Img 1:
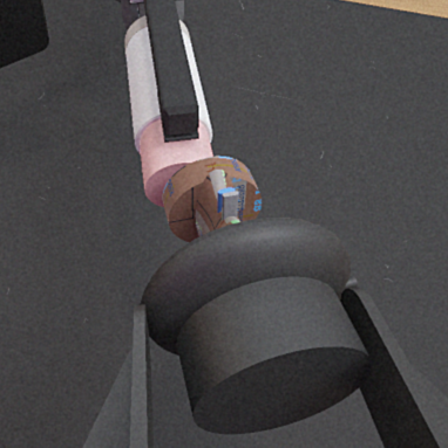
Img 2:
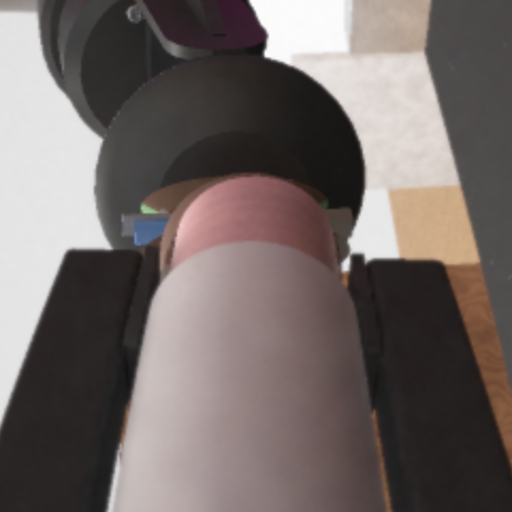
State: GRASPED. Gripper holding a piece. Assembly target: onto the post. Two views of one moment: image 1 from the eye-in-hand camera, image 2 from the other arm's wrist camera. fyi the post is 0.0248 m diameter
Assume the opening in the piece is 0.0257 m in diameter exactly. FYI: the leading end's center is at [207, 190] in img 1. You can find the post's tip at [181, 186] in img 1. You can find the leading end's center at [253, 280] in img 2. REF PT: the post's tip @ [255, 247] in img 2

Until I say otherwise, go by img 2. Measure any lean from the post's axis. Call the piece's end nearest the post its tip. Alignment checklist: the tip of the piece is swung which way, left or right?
right
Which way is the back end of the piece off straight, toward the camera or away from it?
Away from the camera, by 5°.
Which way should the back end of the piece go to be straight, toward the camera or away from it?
Toward the camera, by 5°.
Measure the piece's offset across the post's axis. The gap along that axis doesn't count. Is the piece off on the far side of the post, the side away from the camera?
Yes
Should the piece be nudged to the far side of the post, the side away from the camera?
No
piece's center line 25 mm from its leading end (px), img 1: [229, 250]
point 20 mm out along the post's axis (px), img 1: [190, 237]
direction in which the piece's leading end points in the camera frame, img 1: [-0.20, -0.66, 0.73]
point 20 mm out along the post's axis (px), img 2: [257, 189]
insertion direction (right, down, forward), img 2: [0.08, 0.51, -0.85]
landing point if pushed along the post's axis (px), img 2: [252, 290]
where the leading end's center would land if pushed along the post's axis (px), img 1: [205, 183]
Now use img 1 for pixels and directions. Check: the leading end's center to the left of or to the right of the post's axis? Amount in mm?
8 mm right
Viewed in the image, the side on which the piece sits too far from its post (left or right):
Right
